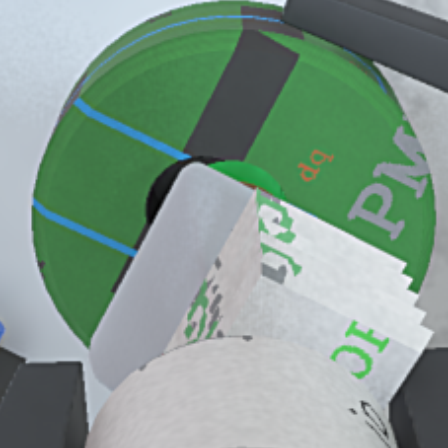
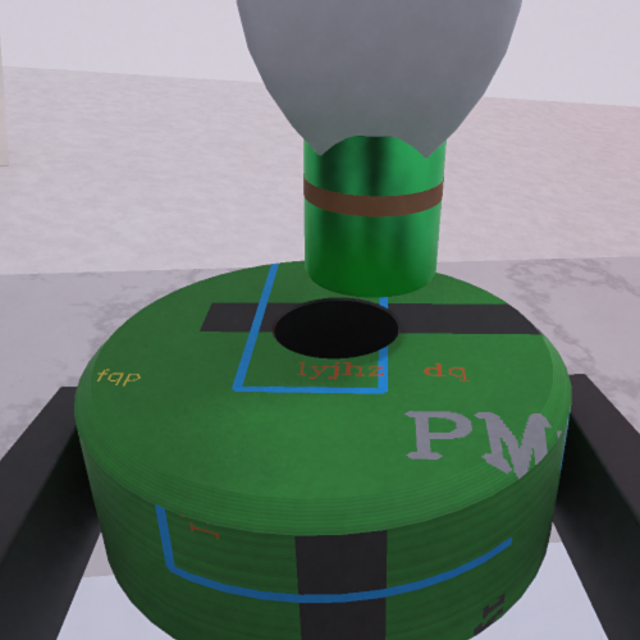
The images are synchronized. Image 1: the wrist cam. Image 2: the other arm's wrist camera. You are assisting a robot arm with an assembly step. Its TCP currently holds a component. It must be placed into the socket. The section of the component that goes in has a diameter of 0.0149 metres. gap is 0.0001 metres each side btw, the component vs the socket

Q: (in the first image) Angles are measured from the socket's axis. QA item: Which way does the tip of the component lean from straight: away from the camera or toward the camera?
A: The tip leans 2° away from the camera.
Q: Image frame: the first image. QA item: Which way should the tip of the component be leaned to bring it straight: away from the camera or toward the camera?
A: The tip should be leaned 2° toward the camera.
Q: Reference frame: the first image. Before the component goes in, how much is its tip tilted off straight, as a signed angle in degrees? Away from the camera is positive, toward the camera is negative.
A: +2°
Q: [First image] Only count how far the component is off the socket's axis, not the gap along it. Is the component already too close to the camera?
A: Yes
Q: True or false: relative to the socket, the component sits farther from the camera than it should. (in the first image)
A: False
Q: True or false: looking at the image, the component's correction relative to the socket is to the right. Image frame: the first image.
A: False
